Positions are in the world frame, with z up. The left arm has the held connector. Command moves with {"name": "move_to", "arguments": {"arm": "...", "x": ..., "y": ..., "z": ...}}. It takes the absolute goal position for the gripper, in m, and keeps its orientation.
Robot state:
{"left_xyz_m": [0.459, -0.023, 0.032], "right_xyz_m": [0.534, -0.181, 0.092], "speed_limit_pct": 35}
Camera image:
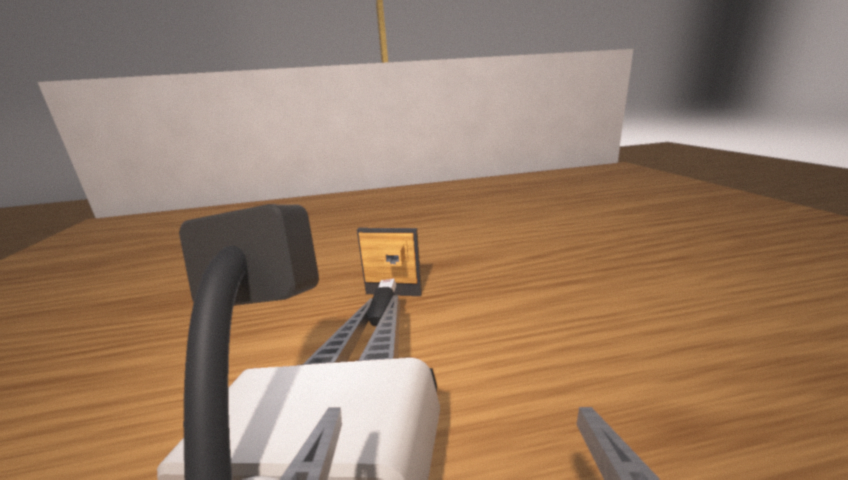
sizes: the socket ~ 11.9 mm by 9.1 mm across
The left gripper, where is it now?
[0.459, -0.023, 0.032]
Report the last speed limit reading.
35%
